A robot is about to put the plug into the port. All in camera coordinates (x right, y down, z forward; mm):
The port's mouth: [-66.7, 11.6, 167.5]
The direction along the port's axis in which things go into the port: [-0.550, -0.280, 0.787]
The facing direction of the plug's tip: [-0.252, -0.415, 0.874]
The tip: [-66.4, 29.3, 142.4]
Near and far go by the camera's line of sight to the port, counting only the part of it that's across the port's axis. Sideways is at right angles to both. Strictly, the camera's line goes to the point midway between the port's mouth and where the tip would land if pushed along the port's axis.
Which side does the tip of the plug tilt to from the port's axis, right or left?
right
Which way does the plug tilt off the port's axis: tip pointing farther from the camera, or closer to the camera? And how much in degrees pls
0°
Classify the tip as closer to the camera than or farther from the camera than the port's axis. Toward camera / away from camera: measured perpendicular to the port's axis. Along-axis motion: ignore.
farther
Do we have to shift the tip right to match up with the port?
yes
